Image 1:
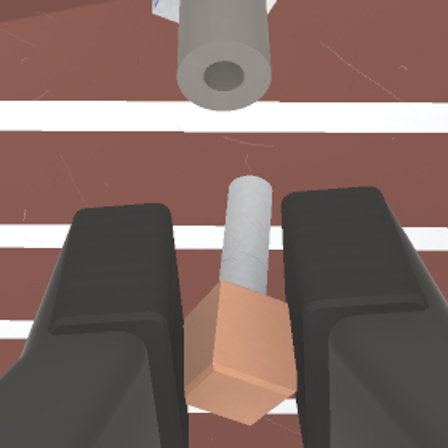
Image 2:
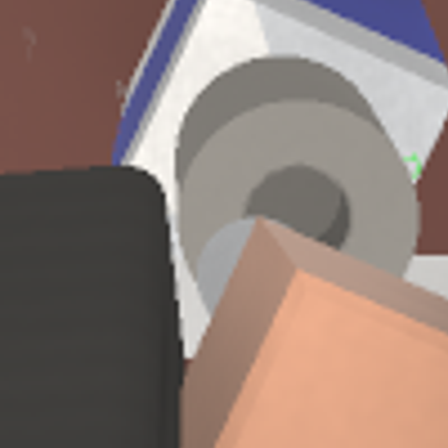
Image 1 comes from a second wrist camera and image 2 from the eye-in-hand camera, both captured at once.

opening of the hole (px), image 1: (223, 77)
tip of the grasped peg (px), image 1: (250, 185)
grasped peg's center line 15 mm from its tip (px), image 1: (242, 285)
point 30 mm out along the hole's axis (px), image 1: (227, 251)
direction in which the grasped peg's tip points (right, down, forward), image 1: [0.14, -0.74, 0.66]
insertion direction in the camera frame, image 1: [0.05, -0.74, 0.67]
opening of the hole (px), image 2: (298, 219)
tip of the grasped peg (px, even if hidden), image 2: (252, 271)
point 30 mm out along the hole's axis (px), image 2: (339, 357)
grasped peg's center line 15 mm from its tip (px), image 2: (302, 349)
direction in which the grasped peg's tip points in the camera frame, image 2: [-0.07, -0.11, 0.99]
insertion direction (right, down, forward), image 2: [0.02, -0.12, 0.99]
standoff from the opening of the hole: 19 mm
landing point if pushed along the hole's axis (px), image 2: (239, 197)
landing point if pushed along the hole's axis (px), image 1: (246, 84)
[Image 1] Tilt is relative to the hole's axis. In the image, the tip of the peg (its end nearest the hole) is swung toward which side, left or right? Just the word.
right
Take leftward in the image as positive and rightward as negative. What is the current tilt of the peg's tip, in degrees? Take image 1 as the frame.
-5°
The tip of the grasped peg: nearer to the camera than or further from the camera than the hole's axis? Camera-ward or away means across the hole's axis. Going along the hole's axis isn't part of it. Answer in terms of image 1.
further
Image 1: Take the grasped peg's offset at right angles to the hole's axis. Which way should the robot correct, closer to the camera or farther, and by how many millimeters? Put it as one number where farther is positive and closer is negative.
-1 mm
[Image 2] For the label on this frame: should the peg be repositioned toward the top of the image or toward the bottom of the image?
Bottom
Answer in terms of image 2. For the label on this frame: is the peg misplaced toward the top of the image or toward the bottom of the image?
Top
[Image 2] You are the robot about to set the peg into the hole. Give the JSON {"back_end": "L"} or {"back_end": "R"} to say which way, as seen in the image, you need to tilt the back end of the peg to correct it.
{"back_end": "L"}
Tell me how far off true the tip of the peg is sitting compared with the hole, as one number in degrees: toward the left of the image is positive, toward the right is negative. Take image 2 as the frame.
5°
